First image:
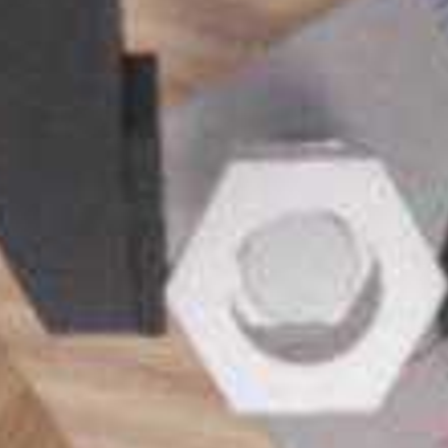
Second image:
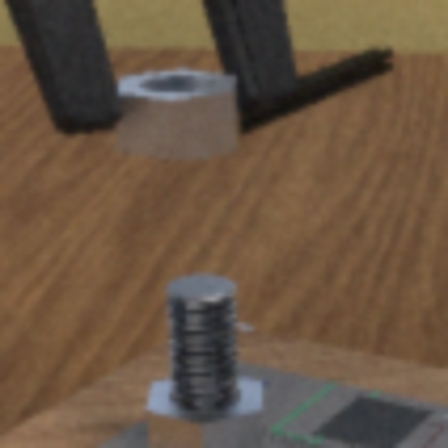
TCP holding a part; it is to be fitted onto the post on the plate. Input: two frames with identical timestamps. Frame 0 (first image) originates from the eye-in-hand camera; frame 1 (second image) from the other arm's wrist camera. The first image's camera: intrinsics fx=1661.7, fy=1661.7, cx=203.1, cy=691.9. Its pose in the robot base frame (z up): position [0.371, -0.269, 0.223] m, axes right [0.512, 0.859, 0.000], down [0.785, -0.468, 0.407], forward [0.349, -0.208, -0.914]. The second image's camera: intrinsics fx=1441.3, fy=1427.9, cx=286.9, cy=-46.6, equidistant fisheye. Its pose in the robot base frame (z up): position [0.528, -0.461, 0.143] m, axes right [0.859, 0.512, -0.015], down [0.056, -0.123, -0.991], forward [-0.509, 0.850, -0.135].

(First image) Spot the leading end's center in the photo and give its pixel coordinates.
(299, 267)
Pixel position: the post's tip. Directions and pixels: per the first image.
(299, 267)
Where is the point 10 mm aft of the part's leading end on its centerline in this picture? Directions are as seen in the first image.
(305, 289)
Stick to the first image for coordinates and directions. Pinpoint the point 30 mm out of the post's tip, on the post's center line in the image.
(318, 330)
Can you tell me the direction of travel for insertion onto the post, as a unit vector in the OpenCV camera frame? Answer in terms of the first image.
[0.00, -0.41, 0.91]
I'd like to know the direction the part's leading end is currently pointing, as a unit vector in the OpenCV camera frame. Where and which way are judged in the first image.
[0.00, -0.41, 0.91]
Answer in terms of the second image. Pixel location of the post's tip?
(201, 285)
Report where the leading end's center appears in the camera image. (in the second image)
(178, 143)
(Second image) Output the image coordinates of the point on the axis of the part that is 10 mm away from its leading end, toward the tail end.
(176, 85)
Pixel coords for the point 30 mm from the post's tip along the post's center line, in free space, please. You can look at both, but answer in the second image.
(195, 113)
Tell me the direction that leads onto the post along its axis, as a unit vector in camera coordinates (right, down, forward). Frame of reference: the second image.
[0.02, 0.99, 0.13]
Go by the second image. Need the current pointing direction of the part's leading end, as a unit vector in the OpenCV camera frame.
[0.02, 0.99, 0.14]
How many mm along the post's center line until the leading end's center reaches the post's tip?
24.1 mm
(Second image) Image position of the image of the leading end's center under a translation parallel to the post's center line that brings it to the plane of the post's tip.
(183, 279)
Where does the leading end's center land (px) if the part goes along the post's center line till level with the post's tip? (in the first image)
(286, 224)
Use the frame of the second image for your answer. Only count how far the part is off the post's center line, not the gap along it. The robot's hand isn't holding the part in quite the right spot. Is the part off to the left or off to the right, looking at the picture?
It's off to the left.
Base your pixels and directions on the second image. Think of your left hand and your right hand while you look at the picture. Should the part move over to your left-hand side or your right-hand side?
It should move over to the right-hand side.
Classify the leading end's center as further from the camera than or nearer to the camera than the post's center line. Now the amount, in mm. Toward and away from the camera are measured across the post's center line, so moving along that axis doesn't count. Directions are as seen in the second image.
3.2 mm further
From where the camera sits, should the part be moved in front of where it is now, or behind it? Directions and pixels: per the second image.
in front
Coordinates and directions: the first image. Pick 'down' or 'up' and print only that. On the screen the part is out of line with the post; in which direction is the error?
up
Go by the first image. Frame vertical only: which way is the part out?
Toward the top
